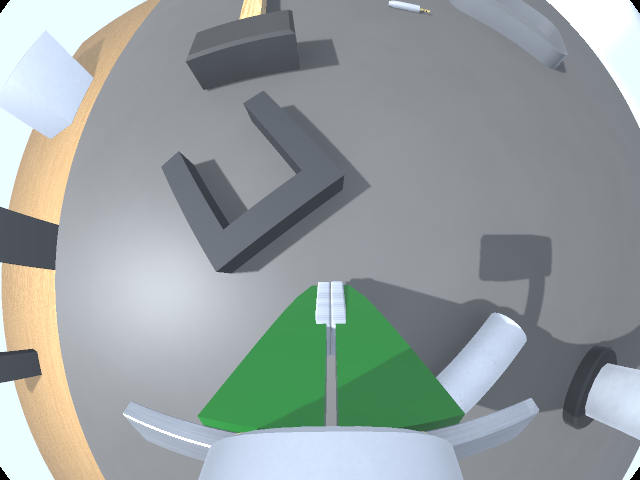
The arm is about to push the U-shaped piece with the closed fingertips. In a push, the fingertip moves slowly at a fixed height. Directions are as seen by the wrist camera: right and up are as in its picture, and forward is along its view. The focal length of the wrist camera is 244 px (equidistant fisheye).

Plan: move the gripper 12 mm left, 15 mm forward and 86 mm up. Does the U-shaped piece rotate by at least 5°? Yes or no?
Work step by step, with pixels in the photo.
The push goes from (330, 295) to (308, 141).
In the photo, it goes mostly up.
The center of mass is at (251, 183). Projected to the push's height, it's at (247, 179).
The push's line passes right of the center of mass.
Pushing up, right of the center of mass, turns it counterclockwise.
Answer: Yes

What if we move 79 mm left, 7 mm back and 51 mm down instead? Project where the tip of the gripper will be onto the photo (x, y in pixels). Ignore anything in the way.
(193, 374)

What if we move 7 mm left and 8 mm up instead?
(317, 279)
